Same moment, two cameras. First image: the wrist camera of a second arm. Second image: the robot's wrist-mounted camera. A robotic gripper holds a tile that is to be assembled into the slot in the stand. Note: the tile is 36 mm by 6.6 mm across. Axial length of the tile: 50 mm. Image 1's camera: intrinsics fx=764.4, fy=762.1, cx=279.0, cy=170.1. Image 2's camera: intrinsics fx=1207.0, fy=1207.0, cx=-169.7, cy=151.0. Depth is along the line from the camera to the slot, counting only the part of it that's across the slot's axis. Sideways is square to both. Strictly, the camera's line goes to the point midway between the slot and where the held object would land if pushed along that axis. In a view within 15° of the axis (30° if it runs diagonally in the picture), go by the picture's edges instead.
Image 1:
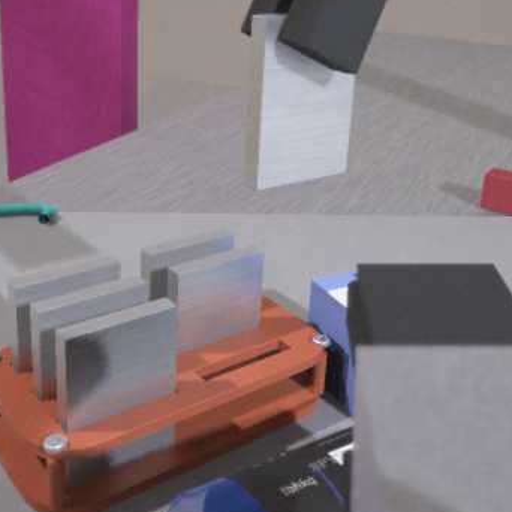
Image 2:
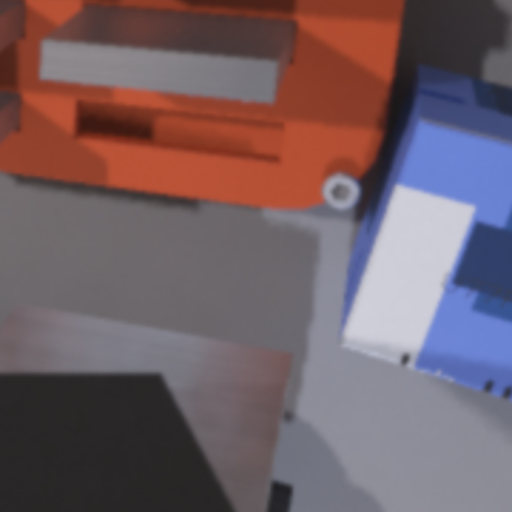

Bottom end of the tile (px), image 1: (296, 178)
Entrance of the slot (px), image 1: (244, 358)
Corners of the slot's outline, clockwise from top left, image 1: (193, 369), (279, 338), (292, 347), (205, 380)
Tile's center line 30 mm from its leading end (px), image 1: (303, 83)
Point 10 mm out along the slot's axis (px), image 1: (245, 332)
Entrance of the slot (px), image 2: (175, 130)
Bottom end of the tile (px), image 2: (147, 348)
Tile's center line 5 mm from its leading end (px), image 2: (140, 365)
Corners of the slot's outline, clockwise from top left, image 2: (76, 99), (284, 122), (280, 162), (74, 137)
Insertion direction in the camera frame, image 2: [0.41, -0.28, 0.87]
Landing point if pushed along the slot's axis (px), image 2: (215, 192)
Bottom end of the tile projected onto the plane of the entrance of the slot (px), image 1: (282, 365)

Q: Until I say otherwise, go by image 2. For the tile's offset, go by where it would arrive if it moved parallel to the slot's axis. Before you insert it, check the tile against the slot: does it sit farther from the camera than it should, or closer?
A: Farther

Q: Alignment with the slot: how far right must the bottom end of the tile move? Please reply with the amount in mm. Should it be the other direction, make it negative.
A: -11

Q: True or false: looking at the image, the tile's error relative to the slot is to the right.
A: True

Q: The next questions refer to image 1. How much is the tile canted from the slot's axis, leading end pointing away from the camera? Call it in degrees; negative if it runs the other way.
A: 0.0
